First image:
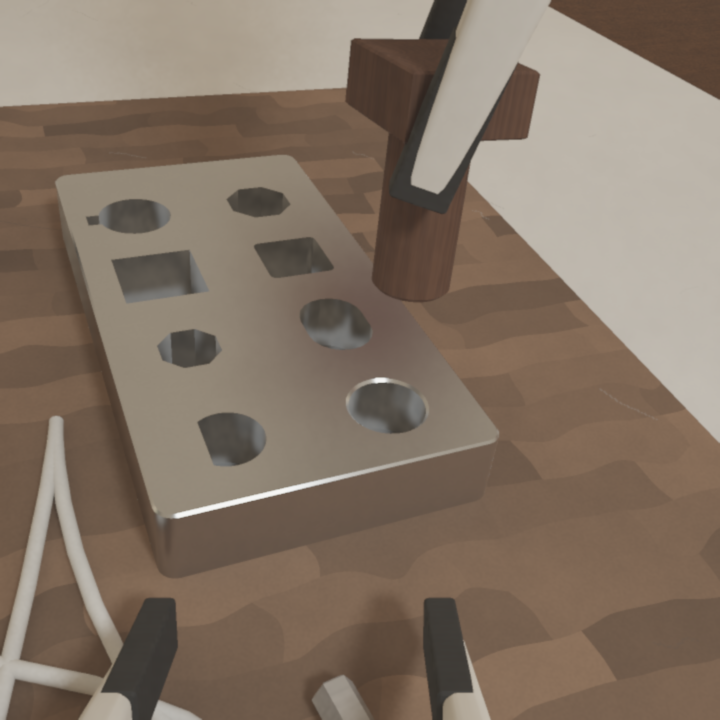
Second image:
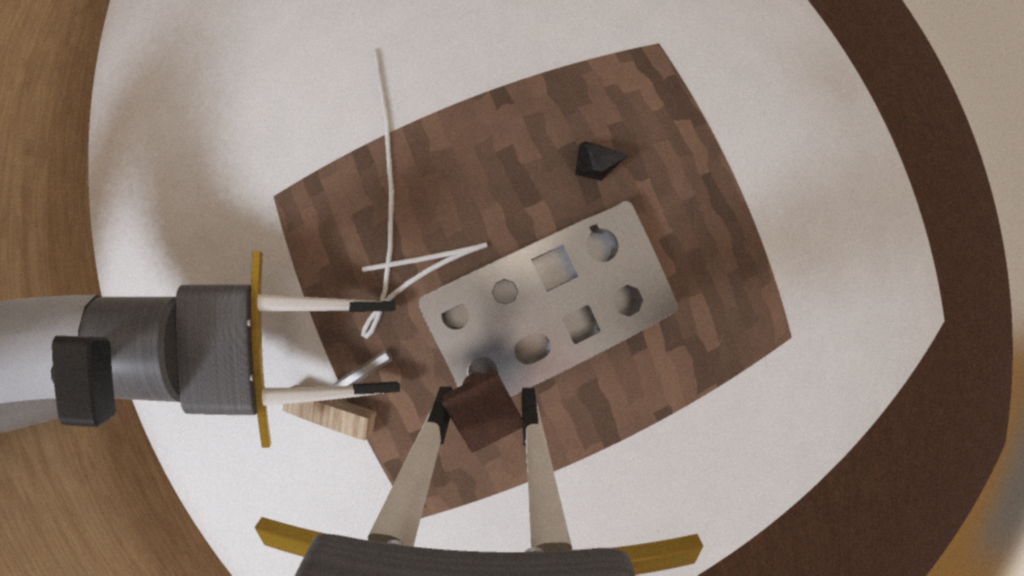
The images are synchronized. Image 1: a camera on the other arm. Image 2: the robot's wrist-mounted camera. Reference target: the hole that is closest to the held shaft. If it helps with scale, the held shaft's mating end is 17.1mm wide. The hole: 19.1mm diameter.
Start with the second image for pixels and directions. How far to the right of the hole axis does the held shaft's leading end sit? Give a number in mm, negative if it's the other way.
-1.1
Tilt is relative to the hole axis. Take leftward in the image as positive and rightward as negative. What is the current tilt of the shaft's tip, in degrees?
7°
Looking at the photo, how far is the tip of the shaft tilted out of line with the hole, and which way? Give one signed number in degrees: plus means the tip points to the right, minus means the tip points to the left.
-7°
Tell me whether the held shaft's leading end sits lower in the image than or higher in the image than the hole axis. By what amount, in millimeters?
Lower, 1.1 mm
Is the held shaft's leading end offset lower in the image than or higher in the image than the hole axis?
Lower
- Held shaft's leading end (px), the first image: [409, 286]
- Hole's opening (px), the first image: [387, 405]
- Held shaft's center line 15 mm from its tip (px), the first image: [419, 222]
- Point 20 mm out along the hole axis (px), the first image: [396, 339]
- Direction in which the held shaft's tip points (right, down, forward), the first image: [-0.10, 0.86, 0.51]
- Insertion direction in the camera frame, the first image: [-0.09, 0.78, 0.62]
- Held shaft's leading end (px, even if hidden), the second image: [477, 387]
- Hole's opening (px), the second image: [482, 372]
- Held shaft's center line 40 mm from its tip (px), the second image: [483, 408]
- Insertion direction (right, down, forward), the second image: [-0.02, 0.02, 1.00]
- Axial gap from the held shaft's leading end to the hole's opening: 35.5 mm
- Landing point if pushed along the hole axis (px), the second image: [481, 373]
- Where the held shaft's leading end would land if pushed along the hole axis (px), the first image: [391, 408]
